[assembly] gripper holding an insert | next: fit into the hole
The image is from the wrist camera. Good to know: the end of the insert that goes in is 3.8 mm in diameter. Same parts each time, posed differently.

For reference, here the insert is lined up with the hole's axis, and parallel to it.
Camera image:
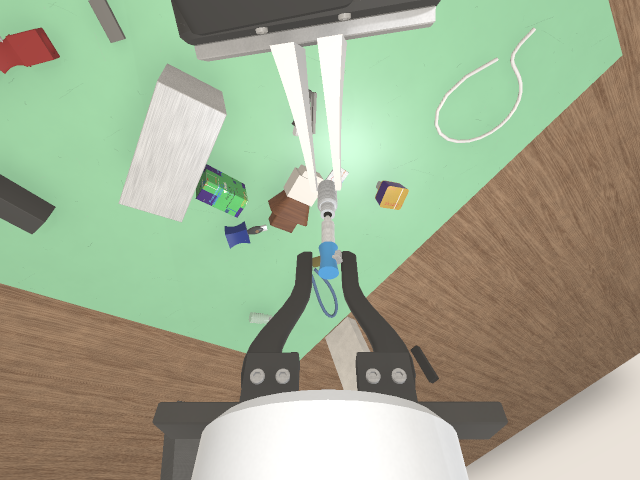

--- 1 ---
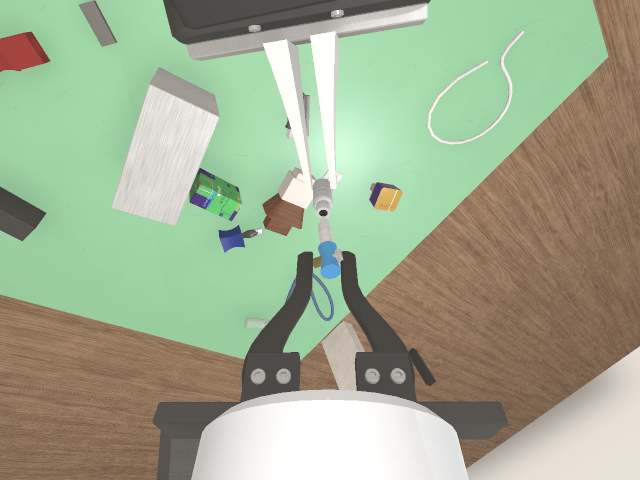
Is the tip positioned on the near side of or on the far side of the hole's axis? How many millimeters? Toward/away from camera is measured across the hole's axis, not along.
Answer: 2.4 mm to the far side
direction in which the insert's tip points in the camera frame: [-0.08, -0.66, 0.75]

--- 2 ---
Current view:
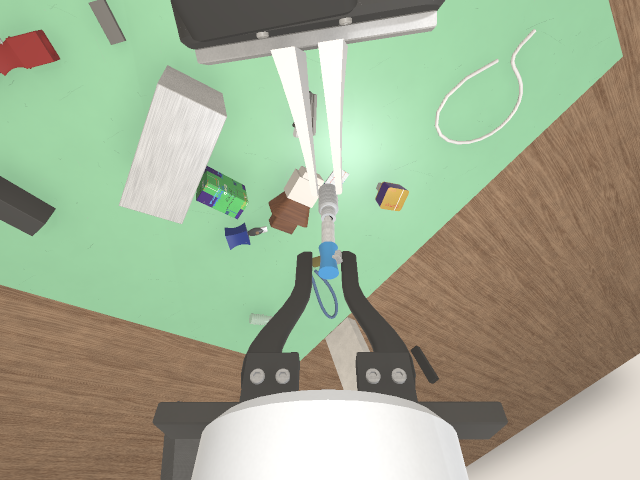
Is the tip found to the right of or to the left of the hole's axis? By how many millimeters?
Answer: 0.4 mm left
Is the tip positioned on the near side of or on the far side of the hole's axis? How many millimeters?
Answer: 1.2 mm to the near side
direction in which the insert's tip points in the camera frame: [0.01, -0.70, 0.71]

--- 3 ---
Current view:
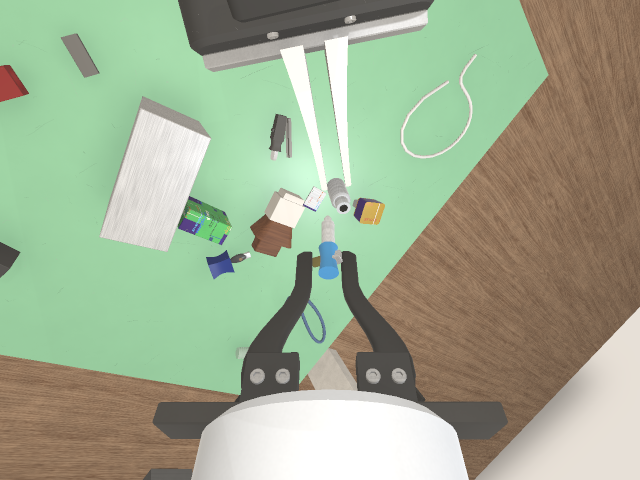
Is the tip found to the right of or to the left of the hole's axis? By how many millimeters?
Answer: 8.9 mm left
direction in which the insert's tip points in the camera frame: [0.01, -0.70, 0.71]

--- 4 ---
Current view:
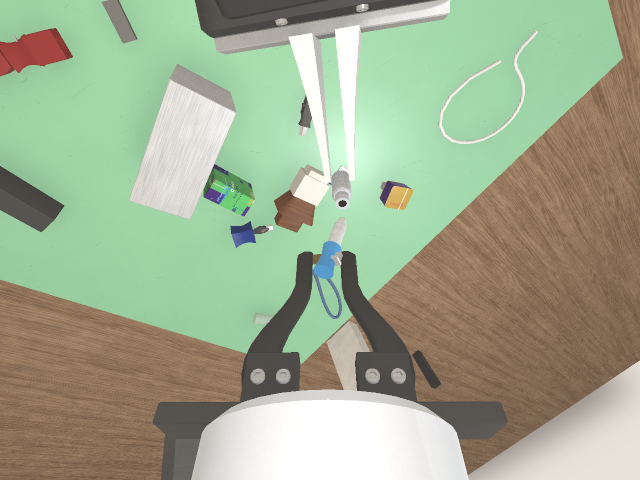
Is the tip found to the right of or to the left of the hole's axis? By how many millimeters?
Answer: 0.3 mm left
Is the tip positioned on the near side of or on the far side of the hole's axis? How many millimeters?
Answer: 2.3 mm to the far side
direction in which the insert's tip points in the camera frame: [0.28, -0.67, 0.69]

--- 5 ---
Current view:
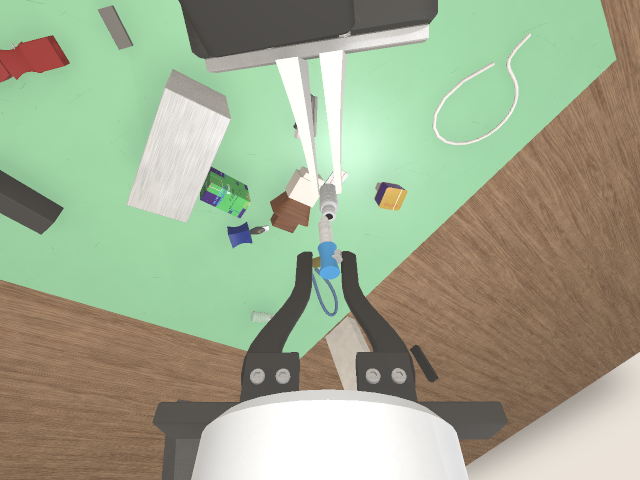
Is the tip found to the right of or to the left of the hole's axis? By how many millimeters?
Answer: 2.6 mm left
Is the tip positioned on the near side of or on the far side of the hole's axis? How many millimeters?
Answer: 7.7 mm to the near side
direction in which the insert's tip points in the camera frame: [-0.06, -0.70, 0.71]

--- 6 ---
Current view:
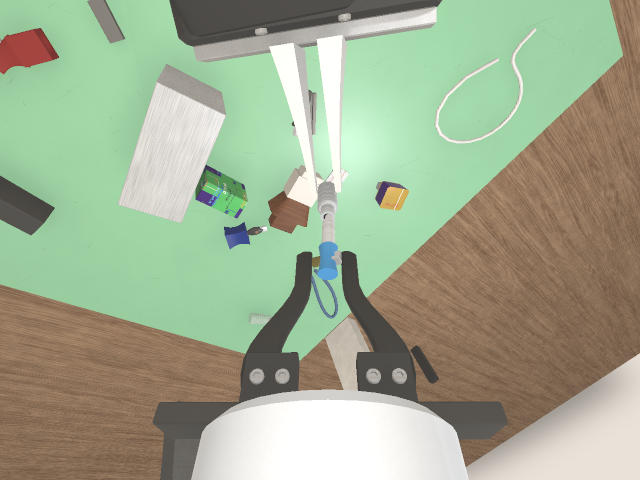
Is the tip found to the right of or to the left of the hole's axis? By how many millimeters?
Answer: 0.6 mm right
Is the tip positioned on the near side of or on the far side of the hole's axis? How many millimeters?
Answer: 1.3 mm to the near side
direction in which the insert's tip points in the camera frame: [0.03, -0.74, 0.67]

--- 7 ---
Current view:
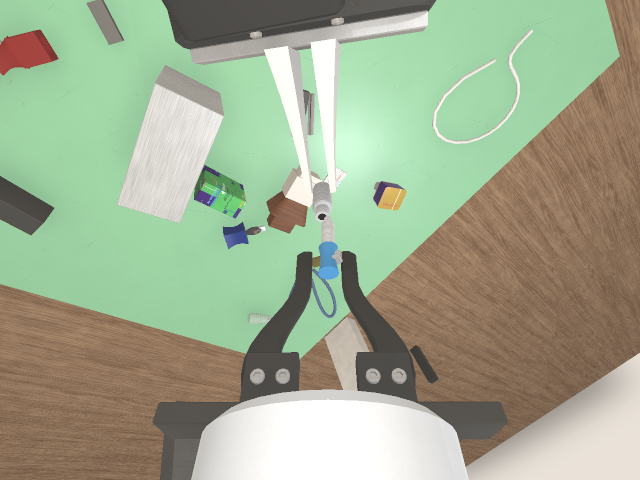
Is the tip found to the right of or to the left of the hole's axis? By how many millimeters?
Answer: 2.7 mm right
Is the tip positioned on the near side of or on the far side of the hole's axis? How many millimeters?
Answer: 1.6 mm to the near side
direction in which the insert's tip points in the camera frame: [0.01, -0.70, 0.71]
